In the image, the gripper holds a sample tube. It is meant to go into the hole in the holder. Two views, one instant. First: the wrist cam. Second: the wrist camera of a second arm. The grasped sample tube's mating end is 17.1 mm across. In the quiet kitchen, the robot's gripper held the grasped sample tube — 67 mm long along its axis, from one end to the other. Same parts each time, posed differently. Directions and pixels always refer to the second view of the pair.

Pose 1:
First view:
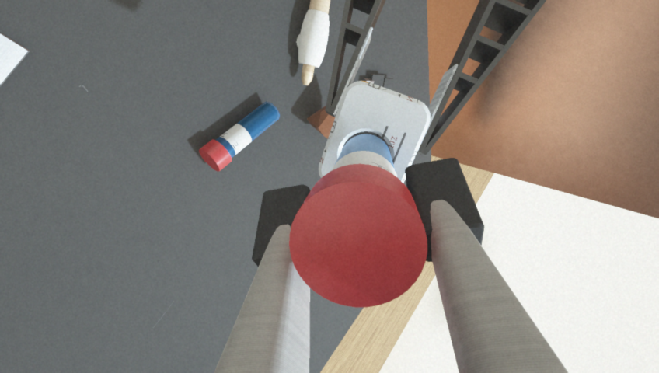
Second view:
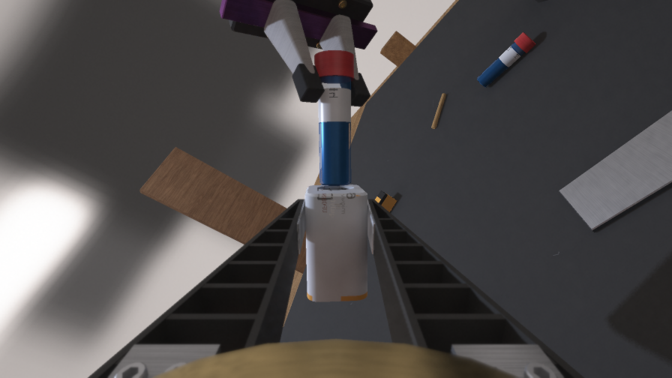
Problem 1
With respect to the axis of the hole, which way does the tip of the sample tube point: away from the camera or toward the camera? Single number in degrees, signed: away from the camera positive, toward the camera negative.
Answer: 0

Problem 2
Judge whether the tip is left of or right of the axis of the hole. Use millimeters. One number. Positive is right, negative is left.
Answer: -0.1

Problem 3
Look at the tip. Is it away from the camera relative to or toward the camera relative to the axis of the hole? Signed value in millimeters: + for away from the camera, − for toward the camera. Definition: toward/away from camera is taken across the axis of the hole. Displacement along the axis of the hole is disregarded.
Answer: 0.1
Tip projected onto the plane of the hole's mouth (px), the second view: (335,187)

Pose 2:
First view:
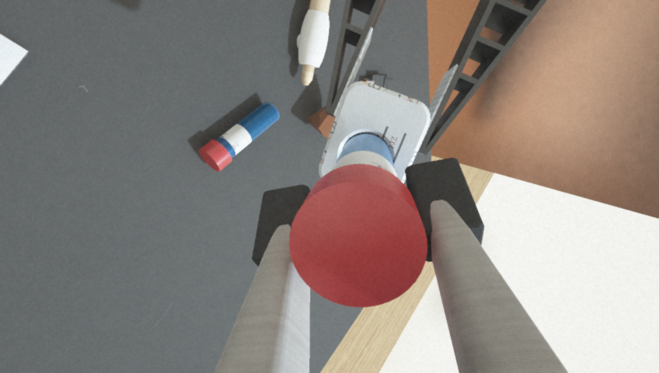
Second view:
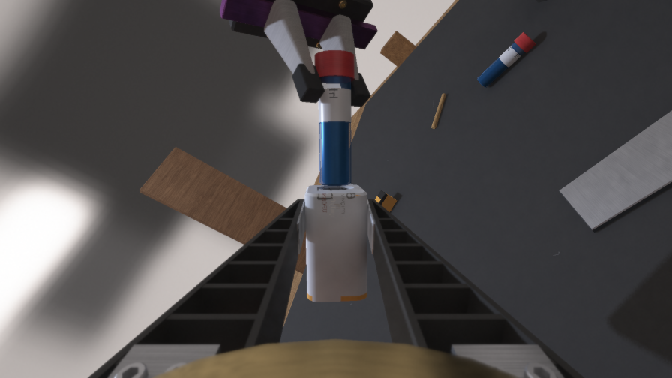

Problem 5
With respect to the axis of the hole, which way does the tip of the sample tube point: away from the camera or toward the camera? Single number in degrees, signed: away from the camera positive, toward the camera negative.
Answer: 0

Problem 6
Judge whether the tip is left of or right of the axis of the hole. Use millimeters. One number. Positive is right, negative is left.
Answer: 0.0

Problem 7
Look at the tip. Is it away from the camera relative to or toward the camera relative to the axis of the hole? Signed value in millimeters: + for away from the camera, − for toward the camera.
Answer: 0.0
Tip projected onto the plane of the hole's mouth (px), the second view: (335,187)

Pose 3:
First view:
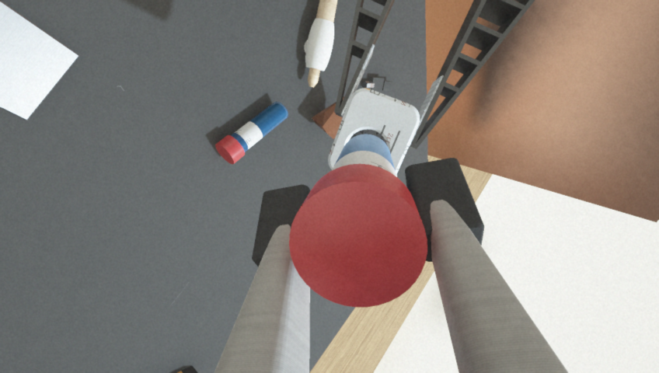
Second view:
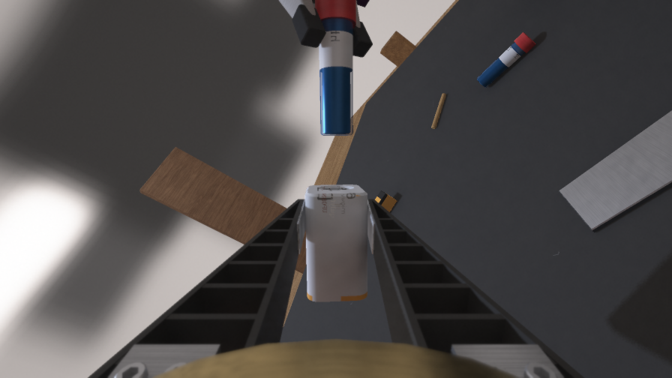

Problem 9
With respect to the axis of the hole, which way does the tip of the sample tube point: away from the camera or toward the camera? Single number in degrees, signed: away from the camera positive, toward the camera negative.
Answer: 0

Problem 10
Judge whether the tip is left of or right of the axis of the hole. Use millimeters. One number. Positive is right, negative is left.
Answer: 0.9

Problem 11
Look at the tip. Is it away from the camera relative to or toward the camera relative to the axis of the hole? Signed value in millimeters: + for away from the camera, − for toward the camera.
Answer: -1.8
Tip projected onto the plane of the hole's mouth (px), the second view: (337,188)

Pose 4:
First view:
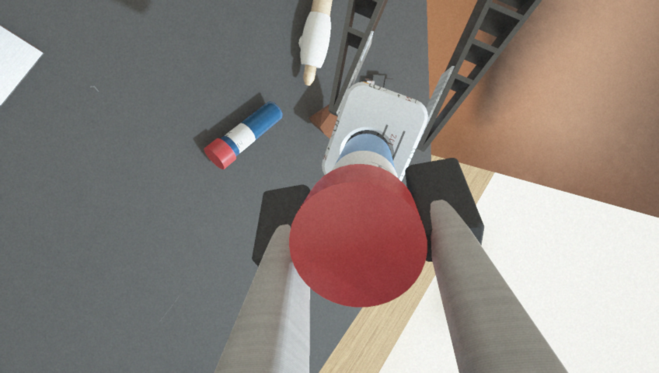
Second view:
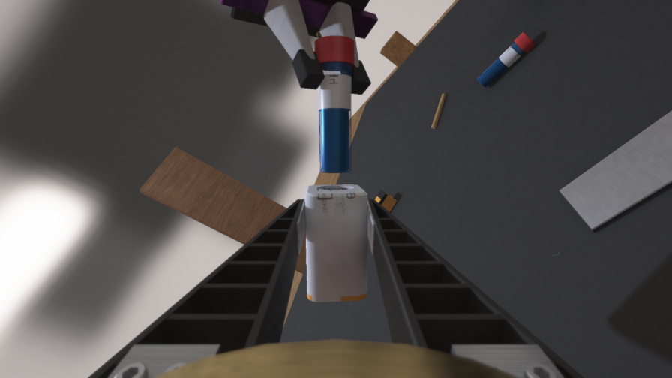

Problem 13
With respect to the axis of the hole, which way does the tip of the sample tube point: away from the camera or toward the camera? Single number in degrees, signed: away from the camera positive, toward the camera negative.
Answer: 0

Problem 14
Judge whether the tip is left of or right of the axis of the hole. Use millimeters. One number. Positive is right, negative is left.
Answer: 0.1

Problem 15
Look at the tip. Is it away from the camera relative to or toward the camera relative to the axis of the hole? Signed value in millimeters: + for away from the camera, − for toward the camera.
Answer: -0.1
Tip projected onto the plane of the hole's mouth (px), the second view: (335,187)

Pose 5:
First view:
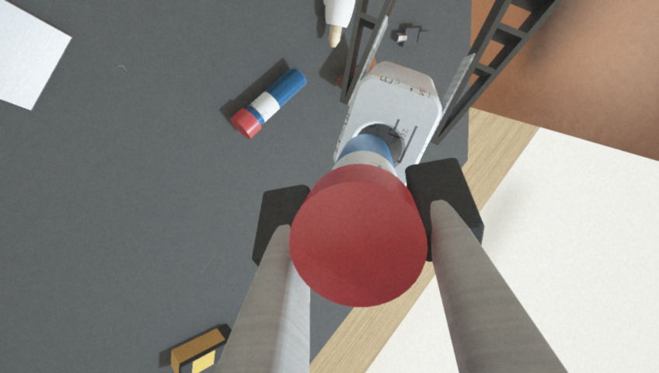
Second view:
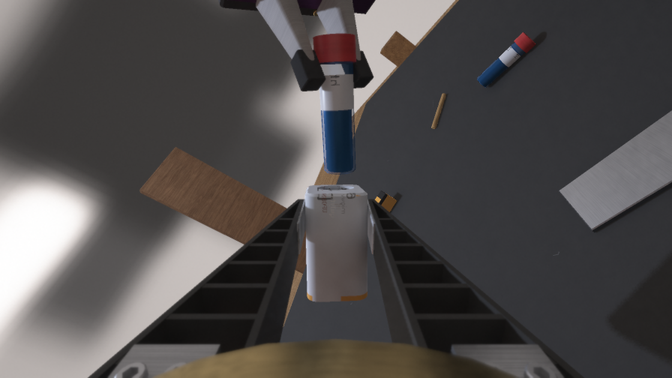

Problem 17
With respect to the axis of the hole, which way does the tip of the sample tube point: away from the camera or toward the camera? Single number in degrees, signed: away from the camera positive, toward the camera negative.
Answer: 11

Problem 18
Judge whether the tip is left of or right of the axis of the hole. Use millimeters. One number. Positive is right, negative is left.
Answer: 2.6

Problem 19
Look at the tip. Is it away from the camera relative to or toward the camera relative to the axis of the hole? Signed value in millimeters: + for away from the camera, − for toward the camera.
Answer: 2.1
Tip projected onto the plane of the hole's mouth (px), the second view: (340,187)
